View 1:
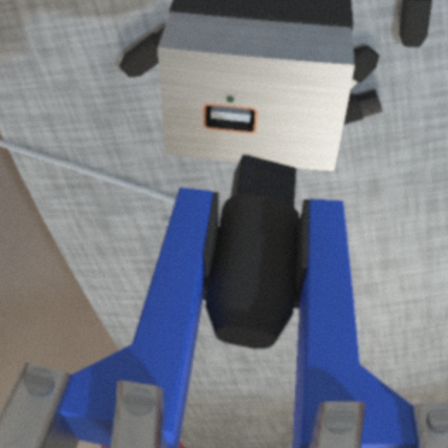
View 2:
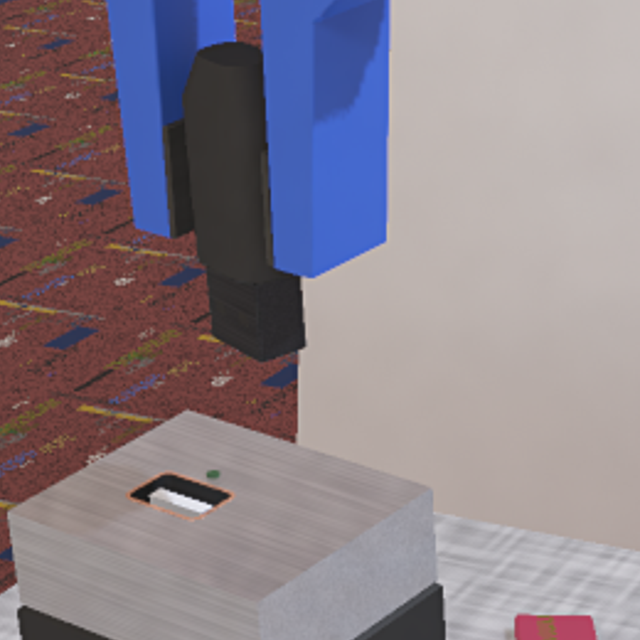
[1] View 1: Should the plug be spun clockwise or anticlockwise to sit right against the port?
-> anticlockwise

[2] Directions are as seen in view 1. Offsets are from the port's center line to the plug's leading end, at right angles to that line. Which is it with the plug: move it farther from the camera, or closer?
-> Move it farther from the camera, 8.5 mm.

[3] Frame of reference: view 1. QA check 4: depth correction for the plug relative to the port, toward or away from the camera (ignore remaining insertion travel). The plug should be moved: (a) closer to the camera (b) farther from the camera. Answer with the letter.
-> b

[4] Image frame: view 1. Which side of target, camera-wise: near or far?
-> Near.

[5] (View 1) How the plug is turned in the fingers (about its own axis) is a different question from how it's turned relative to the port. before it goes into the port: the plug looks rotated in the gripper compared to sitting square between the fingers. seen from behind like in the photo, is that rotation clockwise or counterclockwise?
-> clockwise

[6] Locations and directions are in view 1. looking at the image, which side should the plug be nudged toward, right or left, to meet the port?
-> left

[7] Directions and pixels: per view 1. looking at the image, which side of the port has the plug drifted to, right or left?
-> right
